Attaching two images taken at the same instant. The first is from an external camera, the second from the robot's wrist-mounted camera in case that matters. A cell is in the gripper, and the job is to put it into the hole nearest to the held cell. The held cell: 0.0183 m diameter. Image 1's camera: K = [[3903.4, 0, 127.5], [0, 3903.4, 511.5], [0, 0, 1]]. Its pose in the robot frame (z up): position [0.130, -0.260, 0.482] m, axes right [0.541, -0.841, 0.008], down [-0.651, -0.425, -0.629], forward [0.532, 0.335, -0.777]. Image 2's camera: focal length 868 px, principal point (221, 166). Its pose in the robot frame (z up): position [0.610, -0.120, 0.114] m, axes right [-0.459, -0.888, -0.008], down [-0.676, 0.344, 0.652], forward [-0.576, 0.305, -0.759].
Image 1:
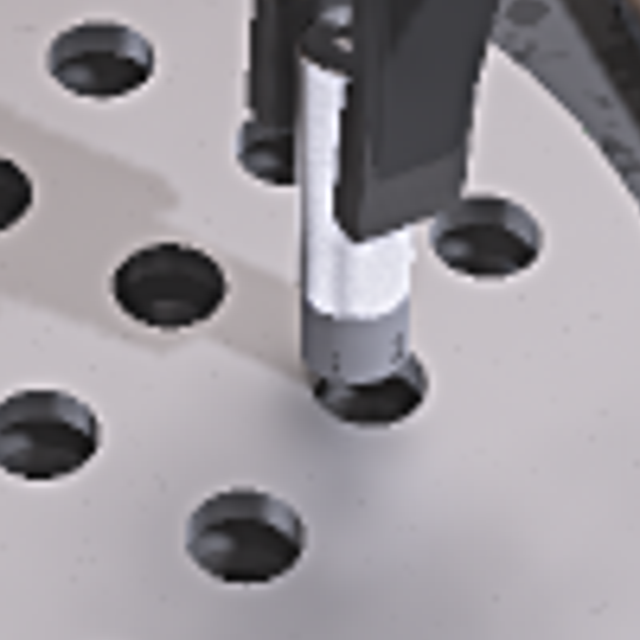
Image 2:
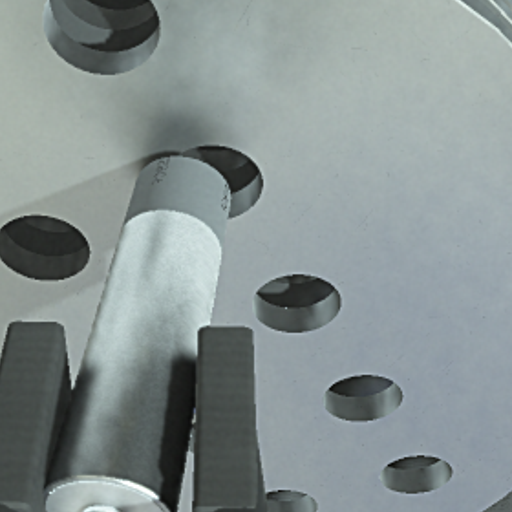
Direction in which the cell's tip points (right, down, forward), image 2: [0.12, -0.63, 0.76]
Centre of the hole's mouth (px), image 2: (212, 184)
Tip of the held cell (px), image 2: (183, 192)
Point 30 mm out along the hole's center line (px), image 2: (209, 305)
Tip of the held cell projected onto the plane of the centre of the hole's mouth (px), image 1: (353, 359)
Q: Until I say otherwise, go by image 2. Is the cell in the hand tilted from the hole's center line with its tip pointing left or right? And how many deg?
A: Right, 7°
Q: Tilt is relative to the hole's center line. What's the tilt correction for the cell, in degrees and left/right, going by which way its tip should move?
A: 7° left
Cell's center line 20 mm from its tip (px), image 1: (355, 257)
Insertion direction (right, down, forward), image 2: [0.01, -0.65, 0.76]
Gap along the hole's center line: 2.8 mm
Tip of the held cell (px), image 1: (354, 348)
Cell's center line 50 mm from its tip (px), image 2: (129, 419)
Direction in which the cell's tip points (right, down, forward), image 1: [0.03, 0.71, 0.71]
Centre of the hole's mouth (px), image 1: (369, 381)
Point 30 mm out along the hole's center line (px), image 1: (379, 259)
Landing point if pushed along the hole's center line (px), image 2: (183, 182)
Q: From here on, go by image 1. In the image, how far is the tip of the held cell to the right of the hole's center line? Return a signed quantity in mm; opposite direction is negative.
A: -2.9
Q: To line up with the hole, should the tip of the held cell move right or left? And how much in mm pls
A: Right, 2.9 mm
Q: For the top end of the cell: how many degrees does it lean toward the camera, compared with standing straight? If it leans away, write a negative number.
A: -6°
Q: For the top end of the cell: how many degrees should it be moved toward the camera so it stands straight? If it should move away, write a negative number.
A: +6°
